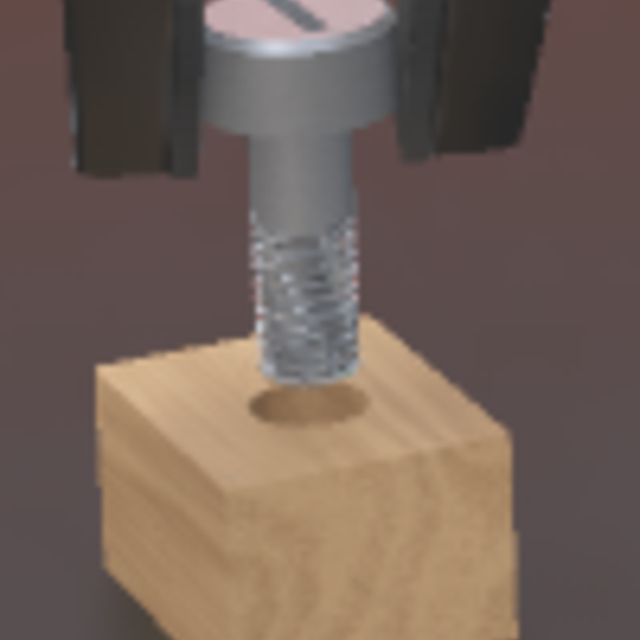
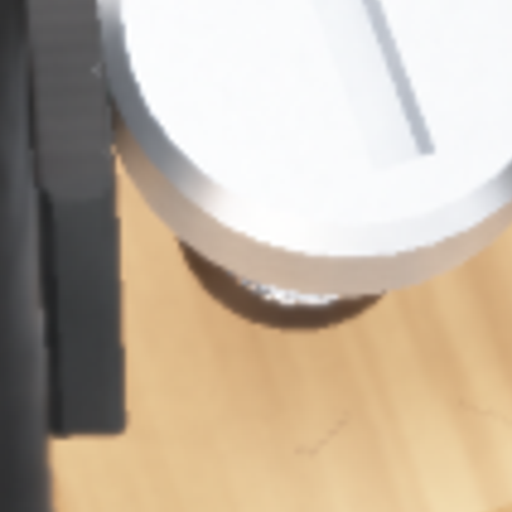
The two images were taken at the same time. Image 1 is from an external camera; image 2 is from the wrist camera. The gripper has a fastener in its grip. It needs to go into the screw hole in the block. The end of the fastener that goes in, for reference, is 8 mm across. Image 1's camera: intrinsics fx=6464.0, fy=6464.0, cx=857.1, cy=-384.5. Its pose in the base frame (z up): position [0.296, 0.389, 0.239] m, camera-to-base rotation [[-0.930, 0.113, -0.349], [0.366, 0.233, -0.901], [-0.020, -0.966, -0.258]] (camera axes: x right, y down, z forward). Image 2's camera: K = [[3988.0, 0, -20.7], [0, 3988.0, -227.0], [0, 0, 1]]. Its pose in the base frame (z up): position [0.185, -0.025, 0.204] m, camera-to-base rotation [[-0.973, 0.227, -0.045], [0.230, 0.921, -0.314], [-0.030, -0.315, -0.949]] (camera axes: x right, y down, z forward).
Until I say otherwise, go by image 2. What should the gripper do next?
It's lined up and straight, so guide it straight in.
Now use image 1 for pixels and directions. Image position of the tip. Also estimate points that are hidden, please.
(309,369)
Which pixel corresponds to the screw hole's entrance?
(309,403)
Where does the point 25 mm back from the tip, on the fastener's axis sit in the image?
(295,56)
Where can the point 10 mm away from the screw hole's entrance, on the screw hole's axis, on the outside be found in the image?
(303,280)
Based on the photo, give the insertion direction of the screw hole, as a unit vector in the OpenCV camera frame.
[0.02, 0.97, 0.26]
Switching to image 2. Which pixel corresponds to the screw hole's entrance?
(295,208)
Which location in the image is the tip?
(303,202)
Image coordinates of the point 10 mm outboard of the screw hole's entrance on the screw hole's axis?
(308,149)
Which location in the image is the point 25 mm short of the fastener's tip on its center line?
(340,33)
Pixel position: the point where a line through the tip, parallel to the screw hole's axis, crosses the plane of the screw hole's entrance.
(299,219)
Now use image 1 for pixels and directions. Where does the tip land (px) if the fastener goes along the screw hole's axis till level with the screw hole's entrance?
(311,405)
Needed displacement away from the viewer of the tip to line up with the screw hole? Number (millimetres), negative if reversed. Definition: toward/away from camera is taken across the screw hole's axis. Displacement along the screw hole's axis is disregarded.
0.4
